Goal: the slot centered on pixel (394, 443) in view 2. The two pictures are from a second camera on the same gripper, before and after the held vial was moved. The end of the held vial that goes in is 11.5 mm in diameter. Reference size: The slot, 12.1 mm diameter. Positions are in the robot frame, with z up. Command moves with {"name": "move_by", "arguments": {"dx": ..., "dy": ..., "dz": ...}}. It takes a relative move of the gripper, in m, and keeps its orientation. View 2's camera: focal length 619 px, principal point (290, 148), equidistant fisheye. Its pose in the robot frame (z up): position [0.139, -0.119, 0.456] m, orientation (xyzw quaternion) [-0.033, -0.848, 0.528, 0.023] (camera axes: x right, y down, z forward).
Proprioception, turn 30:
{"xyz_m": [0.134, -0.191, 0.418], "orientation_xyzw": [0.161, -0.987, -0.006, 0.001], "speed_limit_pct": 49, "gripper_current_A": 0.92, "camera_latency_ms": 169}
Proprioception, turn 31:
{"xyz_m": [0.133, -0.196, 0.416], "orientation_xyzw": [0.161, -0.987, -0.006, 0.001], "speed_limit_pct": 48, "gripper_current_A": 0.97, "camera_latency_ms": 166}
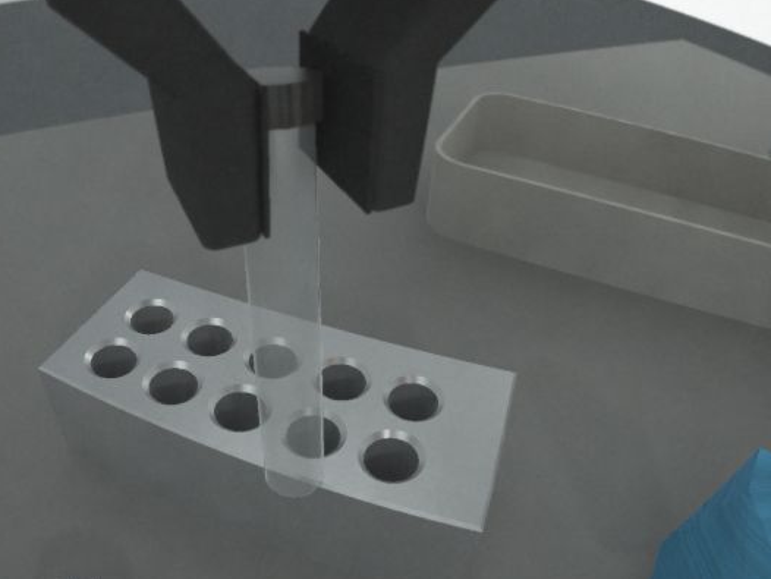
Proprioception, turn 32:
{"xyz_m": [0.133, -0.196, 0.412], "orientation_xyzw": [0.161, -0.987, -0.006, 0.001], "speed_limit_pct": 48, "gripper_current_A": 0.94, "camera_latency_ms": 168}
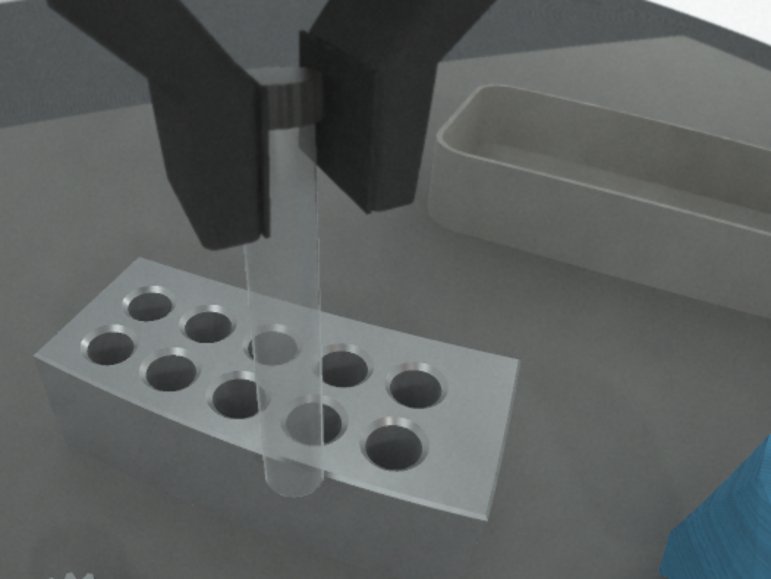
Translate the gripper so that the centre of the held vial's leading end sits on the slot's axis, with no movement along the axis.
{"name": "move_by", "arguments": {"dx": -0.021, "dy": -0.007, "dz": 0.000}}

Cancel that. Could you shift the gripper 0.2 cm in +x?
{"name": "move_by", "arguments": {"dx": 0.002, "dy": 0.000, "dz": 0.000}}

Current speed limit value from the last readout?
48%
